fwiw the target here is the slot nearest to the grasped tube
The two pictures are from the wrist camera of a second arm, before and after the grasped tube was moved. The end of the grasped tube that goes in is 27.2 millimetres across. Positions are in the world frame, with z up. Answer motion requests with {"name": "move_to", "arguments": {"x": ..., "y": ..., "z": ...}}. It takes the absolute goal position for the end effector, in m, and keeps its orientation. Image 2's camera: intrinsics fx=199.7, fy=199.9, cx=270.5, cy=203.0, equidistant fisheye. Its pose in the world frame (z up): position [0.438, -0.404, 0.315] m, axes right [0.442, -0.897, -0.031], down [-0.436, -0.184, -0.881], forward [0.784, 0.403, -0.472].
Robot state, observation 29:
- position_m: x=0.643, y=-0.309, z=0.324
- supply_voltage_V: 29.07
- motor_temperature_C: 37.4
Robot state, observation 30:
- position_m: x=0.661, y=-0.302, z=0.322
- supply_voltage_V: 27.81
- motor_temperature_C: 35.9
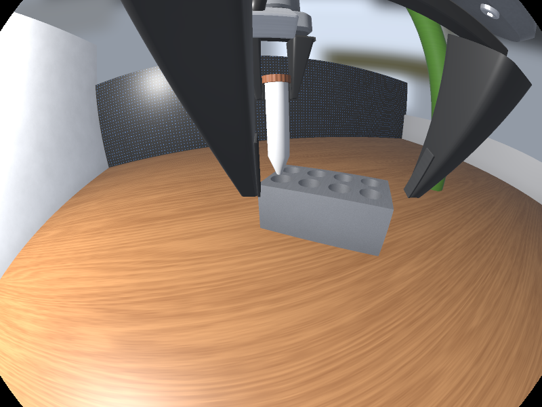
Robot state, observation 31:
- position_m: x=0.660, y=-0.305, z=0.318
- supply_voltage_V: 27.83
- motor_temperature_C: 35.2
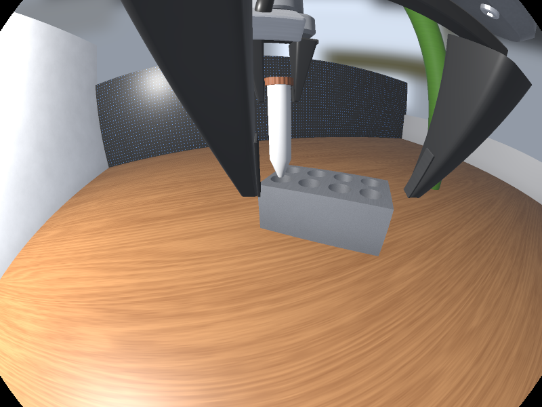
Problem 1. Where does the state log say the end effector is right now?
x=0.660, y=-0.305, z=0.318
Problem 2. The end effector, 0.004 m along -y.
{"name": "move_to", "arguments": {"x": 0.660, "y": -0.309, "z": 0.318}}
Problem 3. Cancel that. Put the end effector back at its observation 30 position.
{"name": "move_to", "arguments": {"x": 0.661, "y": -0.302, "z": 0.322}}
